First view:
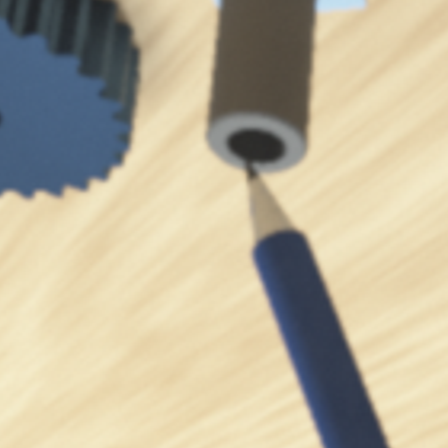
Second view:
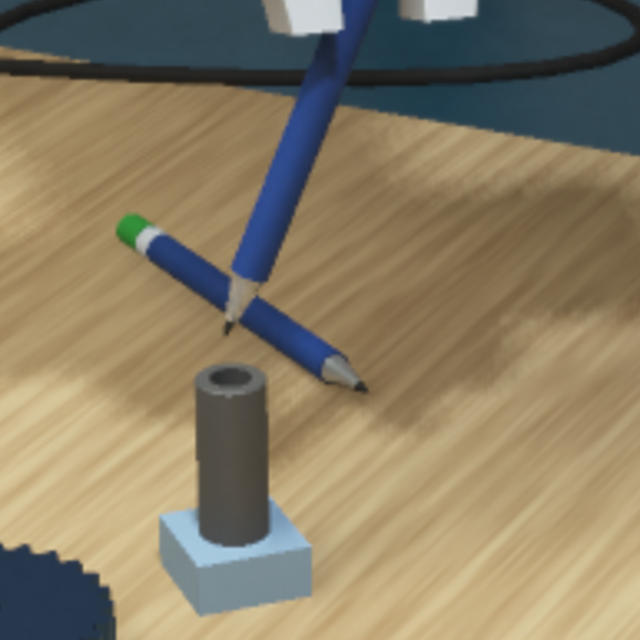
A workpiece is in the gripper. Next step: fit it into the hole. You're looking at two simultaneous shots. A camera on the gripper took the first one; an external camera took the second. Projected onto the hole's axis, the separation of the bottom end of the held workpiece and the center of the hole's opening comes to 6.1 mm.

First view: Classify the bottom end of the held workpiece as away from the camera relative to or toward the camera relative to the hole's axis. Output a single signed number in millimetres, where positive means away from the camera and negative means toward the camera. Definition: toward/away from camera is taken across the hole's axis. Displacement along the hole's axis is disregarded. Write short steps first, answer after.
The first view: leading end at [247, 163], hole at [256, 146]
The second view: leading end at [225, 335], hole at [230, 377]
Let g be the gap along the axis, d the offset away from the first view's camera, and s the offset to the right in the first view
s ≈ -0.9 mm
In the first view it looks 2.1 mm out along the axis: 0.82 g + 0.57 d = 2.1
In the second view it looks 7.6 mm out along the axis: 0.9 g - 0.43 d - 0.01 s = 7.6
Solving: g = 6.0 mm, d = -5.0 mm
Final answer: -5.0
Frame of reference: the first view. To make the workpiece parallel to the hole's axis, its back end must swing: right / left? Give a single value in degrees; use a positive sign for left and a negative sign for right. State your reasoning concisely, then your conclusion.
Leading end at [247, 163]
30 mm back along its center line: [328, 373]
If it were straight, that would be at [227, 389]
The difference has a component of 98.2 px right
At about 9.03 px/mm, that's 98.2 / 9.03 = 10.9 mm
Its back end leans asin(10.9 / 30) = 21° that way, so its leading end points left
Final answer: 21
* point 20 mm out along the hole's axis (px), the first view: [245, 284]
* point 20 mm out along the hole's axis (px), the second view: [228, 275]
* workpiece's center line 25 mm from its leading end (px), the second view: [273, 211]
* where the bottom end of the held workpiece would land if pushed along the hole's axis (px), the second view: [225, 365]
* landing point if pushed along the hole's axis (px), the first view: [251, 121]
